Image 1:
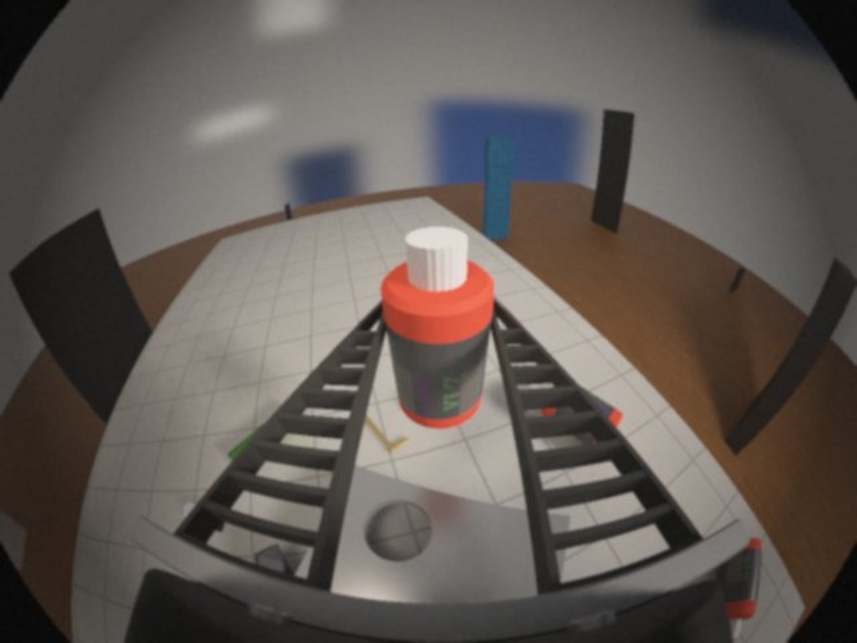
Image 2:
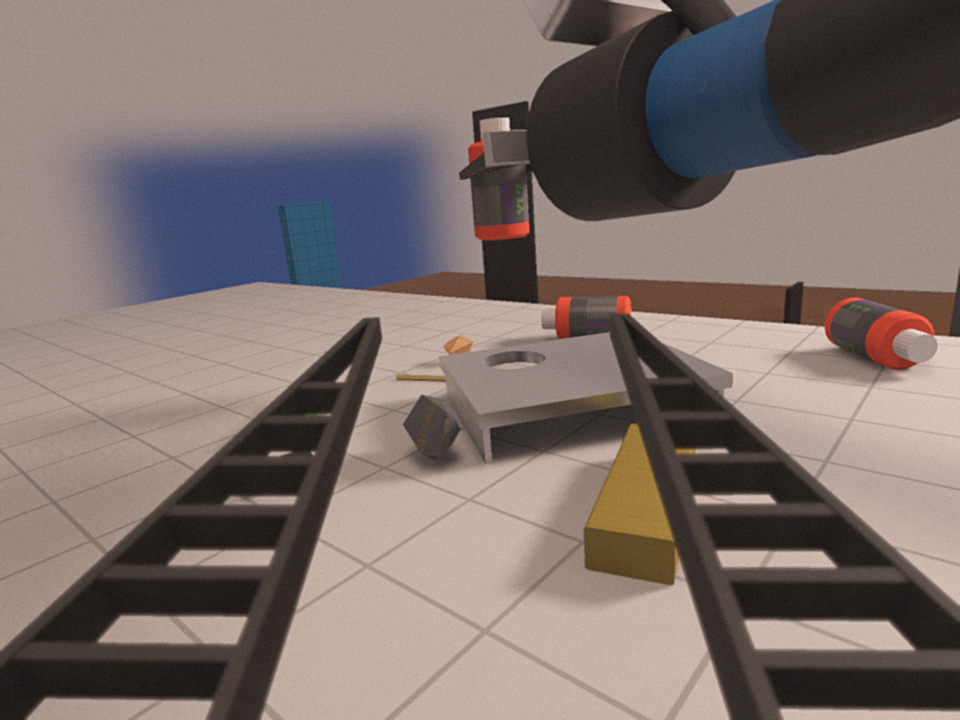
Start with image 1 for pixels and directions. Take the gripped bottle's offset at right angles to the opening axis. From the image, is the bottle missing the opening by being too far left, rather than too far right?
No

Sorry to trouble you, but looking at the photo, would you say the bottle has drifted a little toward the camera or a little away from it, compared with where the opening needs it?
away

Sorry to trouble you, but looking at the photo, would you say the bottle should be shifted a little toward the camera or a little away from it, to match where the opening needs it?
toward
